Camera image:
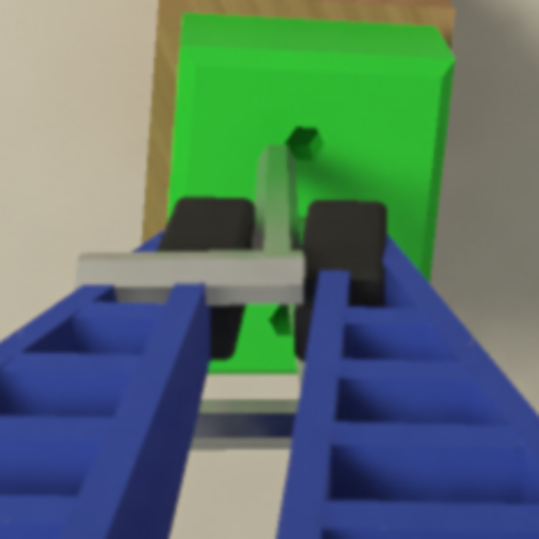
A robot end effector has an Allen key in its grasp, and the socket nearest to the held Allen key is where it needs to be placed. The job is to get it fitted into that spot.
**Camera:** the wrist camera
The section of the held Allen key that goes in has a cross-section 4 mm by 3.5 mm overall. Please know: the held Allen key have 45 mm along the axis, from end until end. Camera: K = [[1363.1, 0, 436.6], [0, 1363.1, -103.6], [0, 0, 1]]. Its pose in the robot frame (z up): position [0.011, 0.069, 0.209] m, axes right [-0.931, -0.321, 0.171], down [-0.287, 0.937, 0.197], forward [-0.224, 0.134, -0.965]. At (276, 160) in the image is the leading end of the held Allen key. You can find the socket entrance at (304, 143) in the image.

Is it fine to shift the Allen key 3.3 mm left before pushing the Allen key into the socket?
Not yet. That move goes the wrong way. Tilt the Allen key's tail end 11 deg away from the camera, pivoting on its tip. Twist it 3 deg clockwise, as seen from its tail end. Shift the Allen key 3.3 mm right. Then guide it straight in.
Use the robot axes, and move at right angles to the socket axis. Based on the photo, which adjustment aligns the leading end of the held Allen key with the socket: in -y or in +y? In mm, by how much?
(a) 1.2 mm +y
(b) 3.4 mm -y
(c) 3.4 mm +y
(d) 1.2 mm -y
d
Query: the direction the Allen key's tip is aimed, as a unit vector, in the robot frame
[-0.11, 0.15, -0.98]
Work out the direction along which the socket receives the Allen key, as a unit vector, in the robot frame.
[0.00, 0.00, -1.00]
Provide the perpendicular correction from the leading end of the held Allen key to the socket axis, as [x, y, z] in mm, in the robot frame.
[-3.1, -1.2, 0.0]
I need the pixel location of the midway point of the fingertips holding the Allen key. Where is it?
(281, 238)
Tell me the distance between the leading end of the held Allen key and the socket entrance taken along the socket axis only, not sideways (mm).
4.0 mm
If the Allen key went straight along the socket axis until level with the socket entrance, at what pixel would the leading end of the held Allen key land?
(274, 146)
